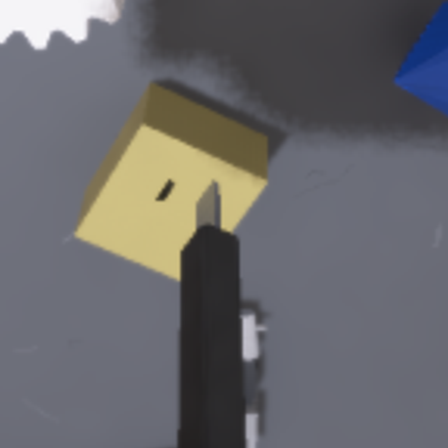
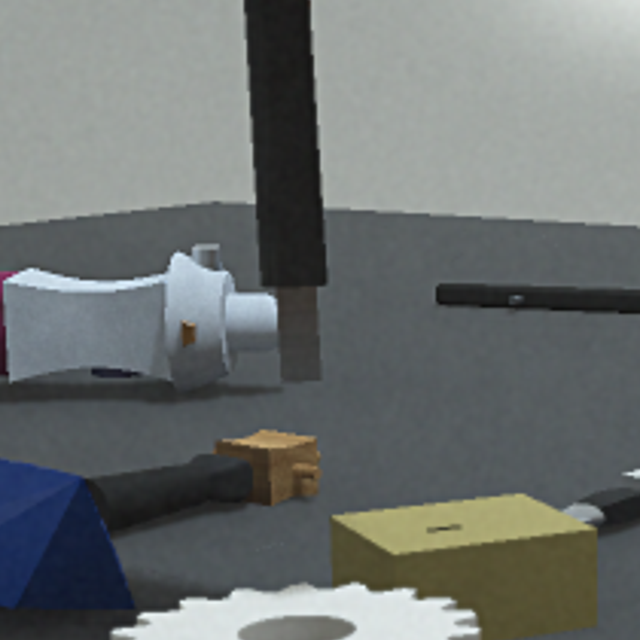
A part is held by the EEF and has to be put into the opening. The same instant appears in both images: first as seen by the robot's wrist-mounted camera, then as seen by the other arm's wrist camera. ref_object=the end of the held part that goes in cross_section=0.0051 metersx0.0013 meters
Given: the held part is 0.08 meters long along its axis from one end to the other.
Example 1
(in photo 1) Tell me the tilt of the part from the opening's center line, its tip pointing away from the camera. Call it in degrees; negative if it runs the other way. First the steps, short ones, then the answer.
If it were straight, the part would be seen about 38° from end-on
It's seen about 39° from end-on
Its rear end leans 39 - 38 = 1° farther from the camera, so its tip points closer to the camera
Final answer: -1
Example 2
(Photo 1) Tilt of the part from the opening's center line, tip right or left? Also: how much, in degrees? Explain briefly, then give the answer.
Tip at (209, 191)
30 mm back along its center line: (210, 349)
If it were straight, that would be at (196, 344)
The difference has a component of 14.7 px right
At about 8.33 px/mm, that's 14.7 / 8.33 = 1.8 mm
Its rear end leans asin(1.8 / 30) = 3° that way, so its tip points left
Final answer: 3 degrees left
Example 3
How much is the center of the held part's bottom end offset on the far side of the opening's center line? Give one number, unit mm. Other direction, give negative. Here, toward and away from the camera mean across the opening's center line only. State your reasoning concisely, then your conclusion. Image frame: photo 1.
Photo 1: tip at (209, 191), opening at (165, 191)
Photo 2: tip at (300, 381), opening at (444, 528)
Let g be the gap along the axis, d the offset away from photo 1's camera, and s the offset to the right in photo 1
s ≈ 6.7 mm
In photo 1 it looks -0.7 mm out along the axis: 0.62 g + 0.79 d - 0.02 s = -0.7
In photo 2 it looks 18.7 mm out along the axis: 0.97 g + 0.16 d + 0.17 s = 18.7
Solving: g = 20.9 mm, d = -17.1 mm
Final answer: -17.1
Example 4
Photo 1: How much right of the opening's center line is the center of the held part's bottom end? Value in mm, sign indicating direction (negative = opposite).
6.7
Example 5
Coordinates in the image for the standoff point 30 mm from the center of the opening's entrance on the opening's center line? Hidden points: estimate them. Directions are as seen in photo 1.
(148, 316)
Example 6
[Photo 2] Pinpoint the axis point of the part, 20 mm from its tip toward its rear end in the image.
(290, 218)
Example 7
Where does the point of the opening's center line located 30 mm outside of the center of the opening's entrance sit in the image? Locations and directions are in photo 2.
(438, 299)
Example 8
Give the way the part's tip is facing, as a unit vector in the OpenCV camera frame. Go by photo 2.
[0.02, 0.99, 0.15]
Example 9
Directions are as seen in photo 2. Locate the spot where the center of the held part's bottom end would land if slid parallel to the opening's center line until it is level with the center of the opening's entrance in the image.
(306, 546)
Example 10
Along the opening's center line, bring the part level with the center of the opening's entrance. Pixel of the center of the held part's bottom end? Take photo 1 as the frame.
(215, 112)
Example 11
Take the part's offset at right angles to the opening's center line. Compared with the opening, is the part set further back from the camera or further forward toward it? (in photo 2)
Further forward
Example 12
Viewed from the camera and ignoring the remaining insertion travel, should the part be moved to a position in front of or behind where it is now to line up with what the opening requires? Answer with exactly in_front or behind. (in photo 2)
behind
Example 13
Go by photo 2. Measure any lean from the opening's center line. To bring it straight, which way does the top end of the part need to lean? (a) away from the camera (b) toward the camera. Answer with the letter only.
b
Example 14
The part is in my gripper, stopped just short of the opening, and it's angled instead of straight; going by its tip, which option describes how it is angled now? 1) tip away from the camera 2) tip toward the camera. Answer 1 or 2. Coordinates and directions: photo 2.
2
